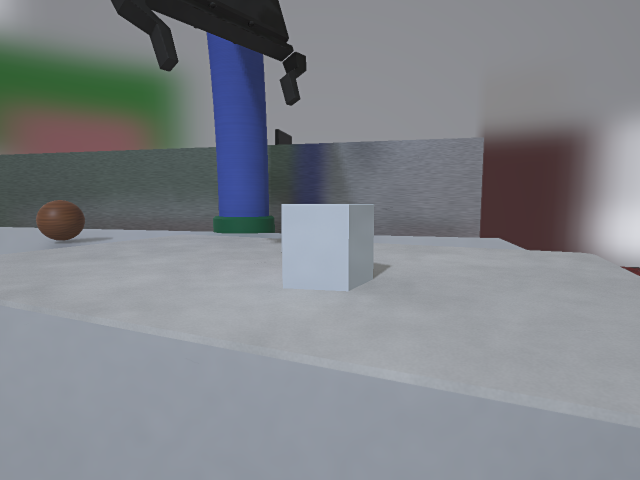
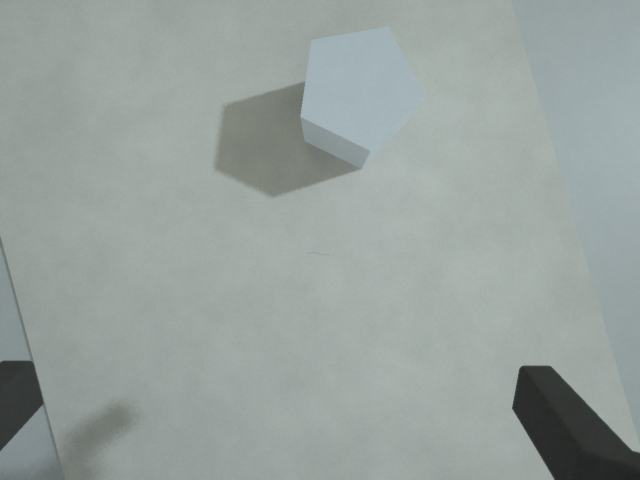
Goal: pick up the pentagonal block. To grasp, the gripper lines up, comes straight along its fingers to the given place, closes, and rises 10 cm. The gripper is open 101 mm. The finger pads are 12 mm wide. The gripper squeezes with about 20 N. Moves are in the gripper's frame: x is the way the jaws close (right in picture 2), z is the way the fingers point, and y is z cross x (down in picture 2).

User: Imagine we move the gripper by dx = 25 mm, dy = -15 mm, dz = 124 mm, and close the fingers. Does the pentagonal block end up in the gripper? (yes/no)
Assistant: no
